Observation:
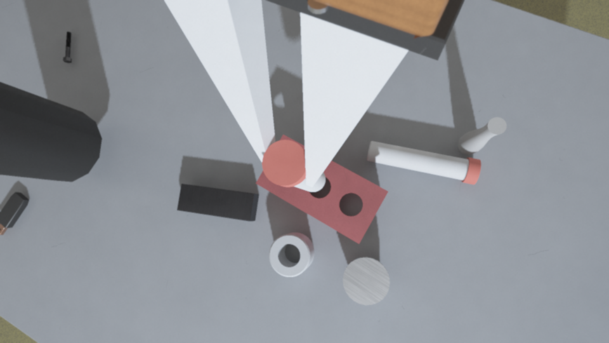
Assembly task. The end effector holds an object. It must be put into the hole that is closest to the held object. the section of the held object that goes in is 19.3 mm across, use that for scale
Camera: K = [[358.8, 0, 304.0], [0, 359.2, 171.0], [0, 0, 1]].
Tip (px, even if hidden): [313, 179]
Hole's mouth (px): [319, 186]
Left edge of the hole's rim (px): [307, 186]
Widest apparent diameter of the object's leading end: 23 px
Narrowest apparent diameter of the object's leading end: 22 px
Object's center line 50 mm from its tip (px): [301, 172]
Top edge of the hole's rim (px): [319, 175]
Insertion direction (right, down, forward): [0.17, 0.11, 0.98]
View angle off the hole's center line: 8 degrees
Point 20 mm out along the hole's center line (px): [316, 185]
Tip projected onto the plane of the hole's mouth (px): [319, 183]
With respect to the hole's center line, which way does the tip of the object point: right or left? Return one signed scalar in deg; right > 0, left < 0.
0
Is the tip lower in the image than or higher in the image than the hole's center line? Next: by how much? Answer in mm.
Higher, 3.0 mm
